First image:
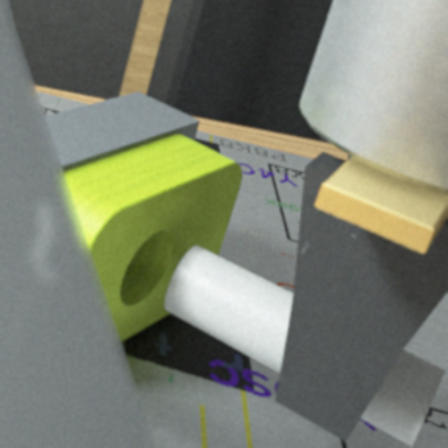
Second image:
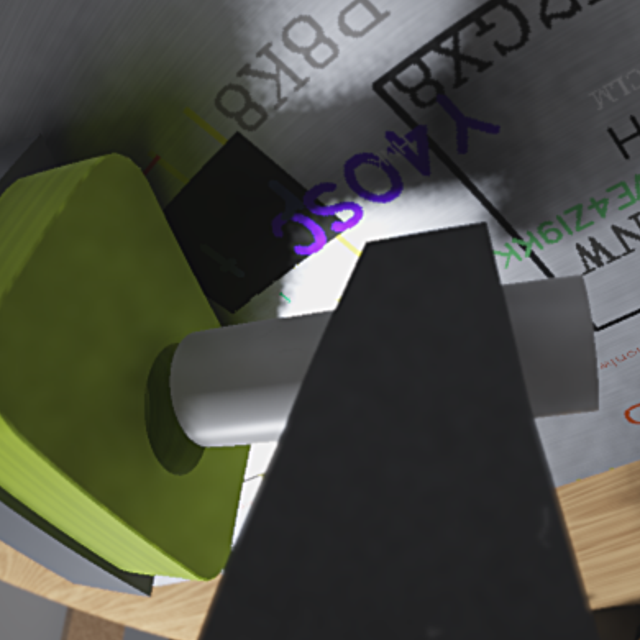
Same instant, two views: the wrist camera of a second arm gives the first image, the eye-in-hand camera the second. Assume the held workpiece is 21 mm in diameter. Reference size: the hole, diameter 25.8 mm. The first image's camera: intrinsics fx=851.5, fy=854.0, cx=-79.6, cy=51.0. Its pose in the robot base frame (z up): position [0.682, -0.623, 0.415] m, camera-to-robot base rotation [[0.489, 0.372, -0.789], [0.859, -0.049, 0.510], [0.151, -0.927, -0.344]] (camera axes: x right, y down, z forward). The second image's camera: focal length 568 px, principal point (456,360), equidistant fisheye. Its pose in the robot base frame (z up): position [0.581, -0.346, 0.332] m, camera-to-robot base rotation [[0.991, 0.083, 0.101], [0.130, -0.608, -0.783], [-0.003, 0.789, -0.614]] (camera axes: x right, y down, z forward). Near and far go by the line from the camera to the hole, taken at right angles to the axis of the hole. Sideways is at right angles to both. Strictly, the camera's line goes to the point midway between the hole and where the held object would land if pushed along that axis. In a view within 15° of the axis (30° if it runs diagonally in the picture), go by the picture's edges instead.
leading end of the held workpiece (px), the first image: (182,278)
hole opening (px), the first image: (147,268)
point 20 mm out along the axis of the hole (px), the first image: (205,305)
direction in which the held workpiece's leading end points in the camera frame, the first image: [-0.74, -0.33, 0.58]
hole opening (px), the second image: (180,409)
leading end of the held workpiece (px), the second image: (205,388)
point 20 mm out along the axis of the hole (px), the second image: (272,408)
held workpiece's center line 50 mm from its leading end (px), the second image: (478,355)
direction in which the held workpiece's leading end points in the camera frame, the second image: [-0.98, 0.12, 0.16]
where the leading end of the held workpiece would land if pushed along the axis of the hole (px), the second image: (167,389)
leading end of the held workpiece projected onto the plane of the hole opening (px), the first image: (158,263)

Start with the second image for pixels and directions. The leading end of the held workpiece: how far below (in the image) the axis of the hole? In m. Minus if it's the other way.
-0.004

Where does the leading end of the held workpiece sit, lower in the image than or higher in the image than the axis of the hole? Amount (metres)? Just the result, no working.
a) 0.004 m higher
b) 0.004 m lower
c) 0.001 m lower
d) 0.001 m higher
a

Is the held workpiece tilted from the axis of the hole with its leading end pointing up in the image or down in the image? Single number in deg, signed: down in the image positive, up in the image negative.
+4

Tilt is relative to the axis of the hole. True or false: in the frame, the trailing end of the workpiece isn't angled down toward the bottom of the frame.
True

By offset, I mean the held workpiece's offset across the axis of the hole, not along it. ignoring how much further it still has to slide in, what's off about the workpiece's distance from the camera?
it's too close

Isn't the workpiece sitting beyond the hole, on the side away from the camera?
No

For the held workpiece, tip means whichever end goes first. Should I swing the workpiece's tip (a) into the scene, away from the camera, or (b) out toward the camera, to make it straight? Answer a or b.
b

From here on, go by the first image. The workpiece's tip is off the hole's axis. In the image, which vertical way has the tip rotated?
Down
